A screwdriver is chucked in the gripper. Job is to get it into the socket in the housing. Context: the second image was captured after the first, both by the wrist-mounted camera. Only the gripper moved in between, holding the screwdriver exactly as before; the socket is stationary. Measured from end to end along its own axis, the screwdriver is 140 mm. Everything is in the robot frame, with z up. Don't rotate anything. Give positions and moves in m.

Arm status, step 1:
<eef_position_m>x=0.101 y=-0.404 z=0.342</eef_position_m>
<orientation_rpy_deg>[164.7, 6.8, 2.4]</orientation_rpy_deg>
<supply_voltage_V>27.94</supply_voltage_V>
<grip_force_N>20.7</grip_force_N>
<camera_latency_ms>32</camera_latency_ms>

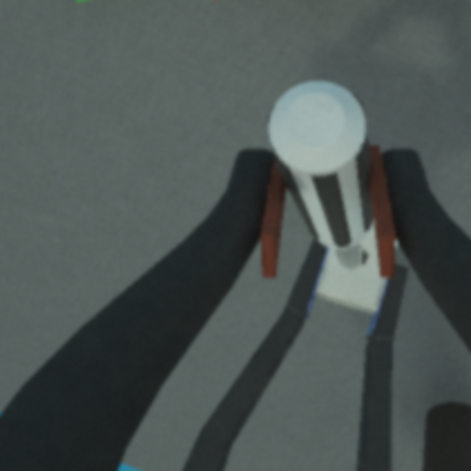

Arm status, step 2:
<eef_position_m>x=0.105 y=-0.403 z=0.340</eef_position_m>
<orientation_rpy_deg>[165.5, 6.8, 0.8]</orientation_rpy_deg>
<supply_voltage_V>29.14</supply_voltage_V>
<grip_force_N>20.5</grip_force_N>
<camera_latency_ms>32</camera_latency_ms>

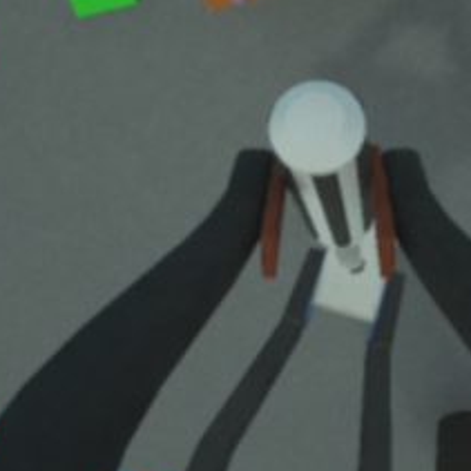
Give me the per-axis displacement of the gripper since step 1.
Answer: x=0.004 y=0.001 z=-0.002

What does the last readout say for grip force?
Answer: 20.5 N

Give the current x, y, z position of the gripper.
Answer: x=0.105 y=-0.403 z=0.340

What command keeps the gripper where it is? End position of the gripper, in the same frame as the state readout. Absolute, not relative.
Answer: x=0.105 y=-0.403 z=0.340
